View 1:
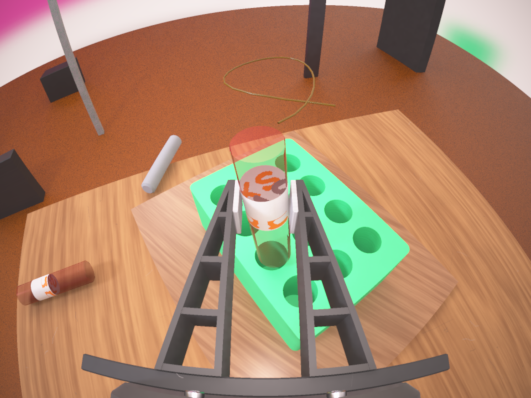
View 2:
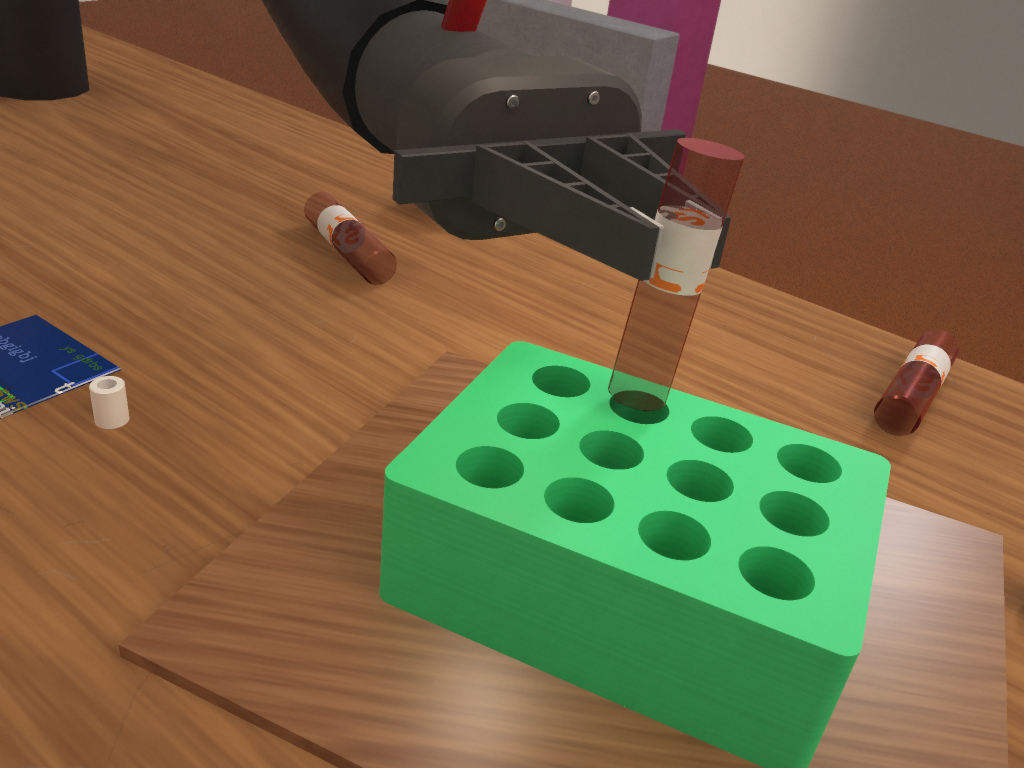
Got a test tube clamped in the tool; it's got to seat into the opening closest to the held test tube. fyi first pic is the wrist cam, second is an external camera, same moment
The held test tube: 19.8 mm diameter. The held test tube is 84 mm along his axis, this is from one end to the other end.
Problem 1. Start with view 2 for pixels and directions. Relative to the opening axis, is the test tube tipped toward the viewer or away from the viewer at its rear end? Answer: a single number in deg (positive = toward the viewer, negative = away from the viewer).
-4
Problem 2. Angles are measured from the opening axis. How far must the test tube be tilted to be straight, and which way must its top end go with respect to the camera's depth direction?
4 degrees, top end toward the camera
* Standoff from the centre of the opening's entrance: 4 mm
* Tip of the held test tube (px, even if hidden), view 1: (274,253)
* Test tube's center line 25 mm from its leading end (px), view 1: (270,231)
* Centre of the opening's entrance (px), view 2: (639,406)
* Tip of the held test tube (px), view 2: (636,396)
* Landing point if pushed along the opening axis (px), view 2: (634,406)
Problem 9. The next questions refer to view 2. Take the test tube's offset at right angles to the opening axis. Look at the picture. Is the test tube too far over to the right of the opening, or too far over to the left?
left
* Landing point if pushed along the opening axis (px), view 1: (274,256)
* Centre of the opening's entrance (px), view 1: (271,255)
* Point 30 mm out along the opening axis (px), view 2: (656,328)
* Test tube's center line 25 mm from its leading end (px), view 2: (656,330)
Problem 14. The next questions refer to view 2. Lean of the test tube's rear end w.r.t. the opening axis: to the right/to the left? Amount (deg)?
Right, 4°
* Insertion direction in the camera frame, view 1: [0.00, 0.62, 0.79]
